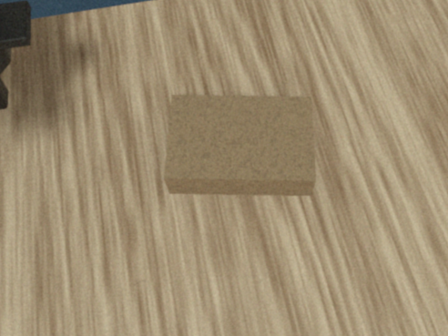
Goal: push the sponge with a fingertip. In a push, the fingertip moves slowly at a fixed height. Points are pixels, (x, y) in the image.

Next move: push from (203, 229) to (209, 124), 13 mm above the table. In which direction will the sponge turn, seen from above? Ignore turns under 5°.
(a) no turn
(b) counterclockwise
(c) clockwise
c
